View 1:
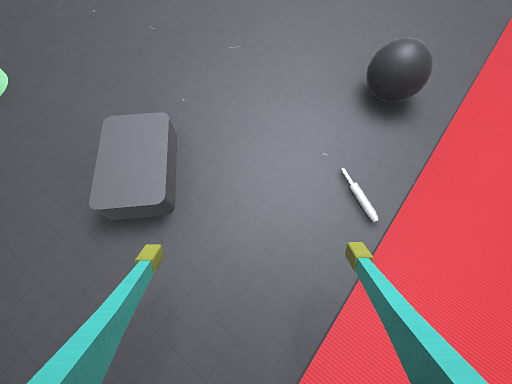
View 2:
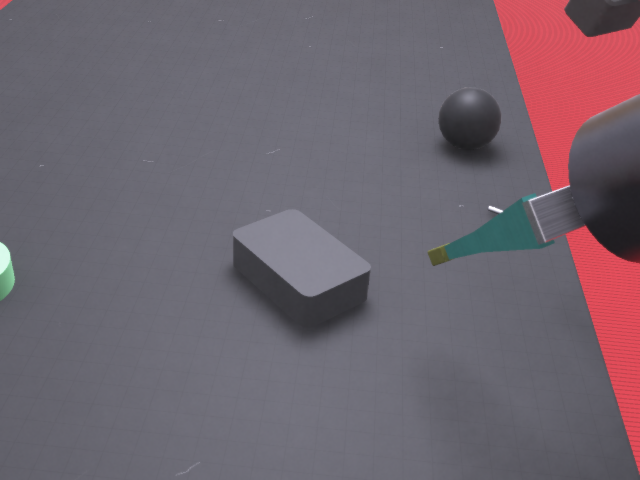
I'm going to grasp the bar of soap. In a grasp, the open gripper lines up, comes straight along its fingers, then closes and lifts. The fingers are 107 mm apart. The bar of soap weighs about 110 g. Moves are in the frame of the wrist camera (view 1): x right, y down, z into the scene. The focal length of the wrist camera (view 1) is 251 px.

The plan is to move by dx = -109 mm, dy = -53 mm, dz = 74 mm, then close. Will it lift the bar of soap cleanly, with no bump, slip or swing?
Yes.

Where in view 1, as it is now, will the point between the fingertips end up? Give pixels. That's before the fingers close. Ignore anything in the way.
(131, 170)

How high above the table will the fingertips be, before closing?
12 mm

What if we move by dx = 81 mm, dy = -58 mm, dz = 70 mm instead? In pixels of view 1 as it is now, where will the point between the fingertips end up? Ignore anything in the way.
(348, 163)

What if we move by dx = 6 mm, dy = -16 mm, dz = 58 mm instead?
(262, 214)

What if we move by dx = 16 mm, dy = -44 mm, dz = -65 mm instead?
(303, 162)

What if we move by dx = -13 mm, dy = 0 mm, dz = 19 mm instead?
(235, 243)

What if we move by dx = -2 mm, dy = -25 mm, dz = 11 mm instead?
(251, 205)

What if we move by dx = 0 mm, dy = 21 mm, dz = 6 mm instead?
(254, 282)

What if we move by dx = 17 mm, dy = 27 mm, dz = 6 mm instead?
(282, 292)
